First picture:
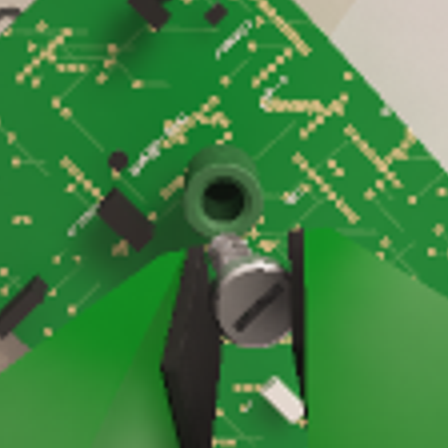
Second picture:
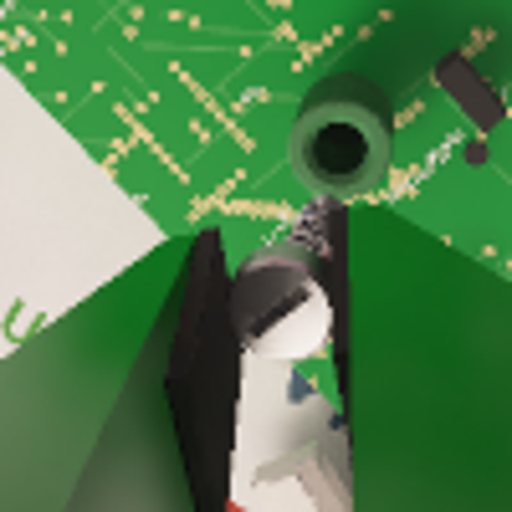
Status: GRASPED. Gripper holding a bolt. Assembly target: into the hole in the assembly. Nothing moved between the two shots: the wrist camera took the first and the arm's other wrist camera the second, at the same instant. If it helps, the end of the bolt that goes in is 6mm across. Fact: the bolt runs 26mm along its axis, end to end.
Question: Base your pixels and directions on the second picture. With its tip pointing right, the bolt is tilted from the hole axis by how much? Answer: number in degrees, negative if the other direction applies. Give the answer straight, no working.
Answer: 6
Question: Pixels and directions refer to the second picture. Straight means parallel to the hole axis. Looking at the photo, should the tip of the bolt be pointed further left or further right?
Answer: It should be pointed further left.
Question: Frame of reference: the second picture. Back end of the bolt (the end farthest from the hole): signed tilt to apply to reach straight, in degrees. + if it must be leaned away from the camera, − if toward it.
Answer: -3°
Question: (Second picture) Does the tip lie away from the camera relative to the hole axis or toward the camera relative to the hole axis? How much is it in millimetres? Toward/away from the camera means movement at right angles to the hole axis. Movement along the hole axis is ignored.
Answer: 0 mm
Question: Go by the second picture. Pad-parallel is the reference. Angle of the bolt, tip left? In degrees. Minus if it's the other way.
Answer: -11
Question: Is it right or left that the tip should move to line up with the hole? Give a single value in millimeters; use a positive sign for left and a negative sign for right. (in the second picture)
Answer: 0
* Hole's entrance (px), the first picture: [223, 203]
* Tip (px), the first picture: [227, 251]
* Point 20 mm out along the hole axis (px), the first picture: [226, 237]
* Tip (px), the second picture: [326, 218]
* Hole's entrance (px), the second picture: [339, 151]
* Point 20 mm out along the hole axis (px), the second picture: [330, 198]
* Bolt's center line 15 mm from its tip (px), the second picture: [301, 268]
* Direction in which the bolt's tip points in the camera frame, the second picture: [0.13, -0.41, 0.90]
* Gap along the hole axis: 28 mm
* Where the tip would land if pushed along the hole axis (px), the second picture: [339, 151]
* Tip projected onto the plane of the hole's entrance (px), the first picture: [223, 203]
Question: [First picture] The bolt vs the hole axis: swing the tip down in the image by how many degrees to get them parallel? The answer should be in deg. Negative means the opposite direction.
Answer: -2
